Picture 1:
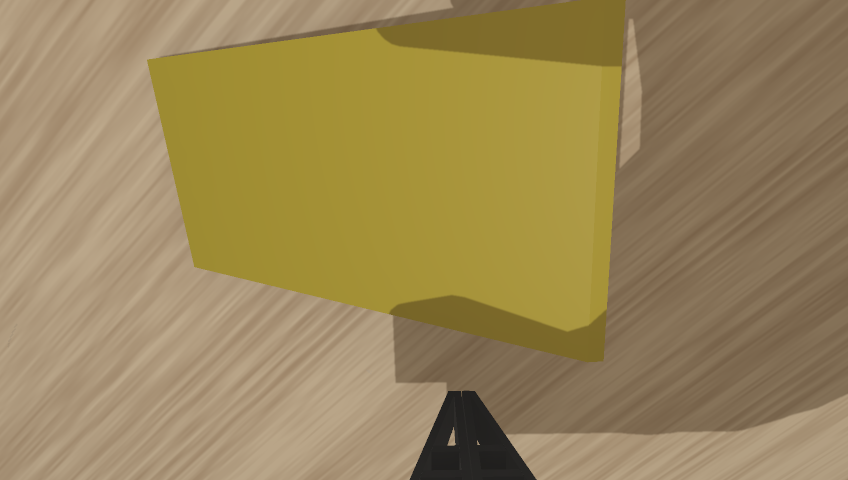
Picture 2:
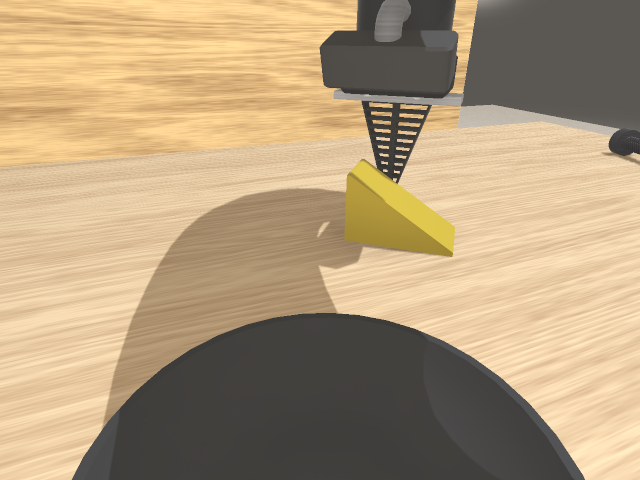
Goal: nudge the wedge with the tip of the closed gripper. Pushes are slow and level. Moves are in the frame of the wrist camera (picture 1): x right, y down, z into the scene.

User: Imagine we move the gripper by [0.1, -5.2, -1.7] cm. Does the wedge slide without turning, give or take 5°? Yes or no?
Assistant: No
